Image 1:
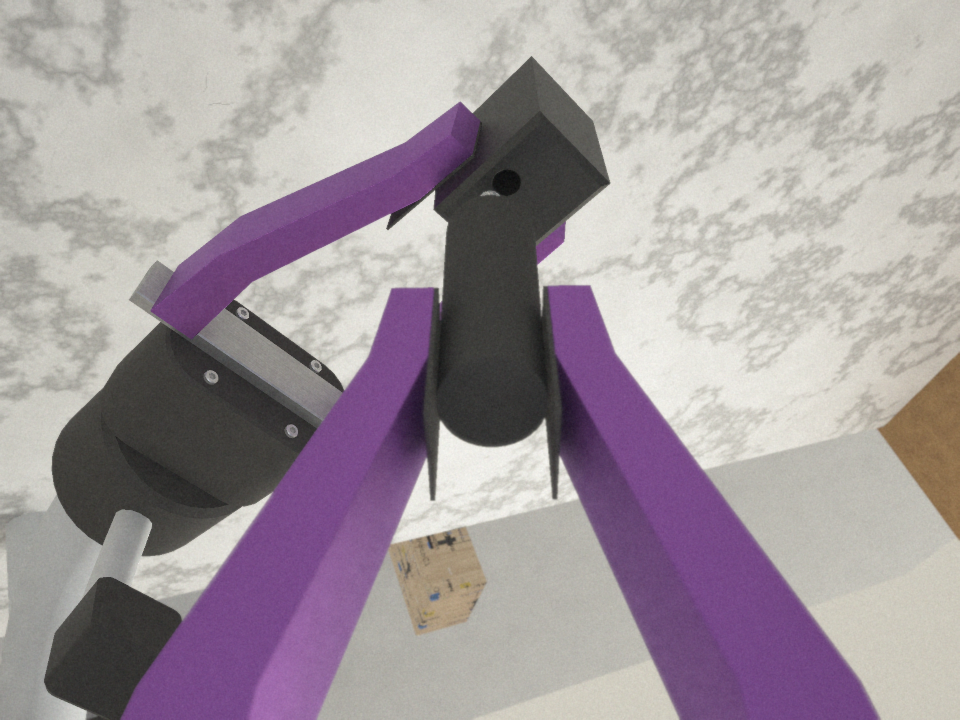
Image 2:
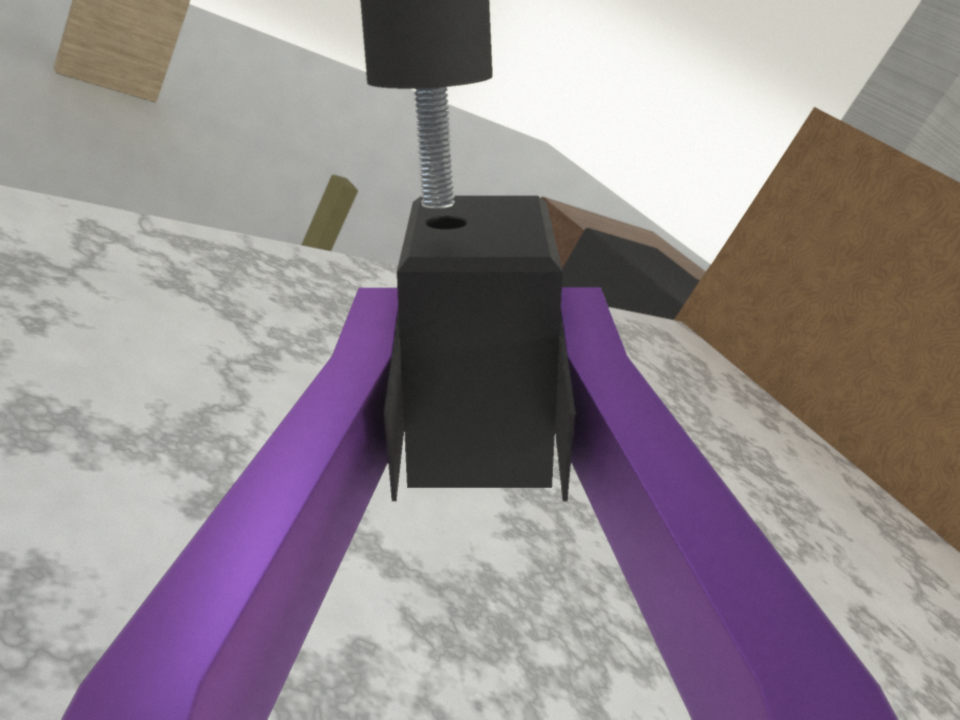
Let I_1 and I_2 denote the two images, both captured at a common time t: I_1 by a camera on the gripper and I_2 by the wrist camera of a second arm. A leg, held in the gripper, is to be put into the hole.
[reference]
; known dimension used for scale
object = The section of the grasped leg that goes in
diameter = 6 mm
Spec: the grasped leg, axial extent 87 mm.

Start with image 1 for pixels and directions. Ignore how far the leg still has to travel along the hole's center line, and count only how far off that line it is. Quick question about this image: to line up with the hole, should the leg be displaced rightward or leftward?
It should be displaced rightward.
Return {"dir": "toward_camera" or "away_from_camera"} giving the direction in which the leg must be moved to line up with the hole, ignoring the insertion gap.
{"dir": "toward_camera"}
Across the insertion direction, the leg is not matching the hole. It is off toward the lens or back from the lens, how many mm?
Back from the lens, 2 mm.
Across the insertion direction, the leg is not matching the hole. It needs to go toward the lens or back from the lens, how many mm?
Toward the lens, 2 mm.
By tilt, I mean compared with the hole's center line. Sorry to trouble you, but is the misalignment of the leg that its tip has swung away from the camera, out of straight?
Yes
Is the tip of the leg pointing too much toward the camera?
No
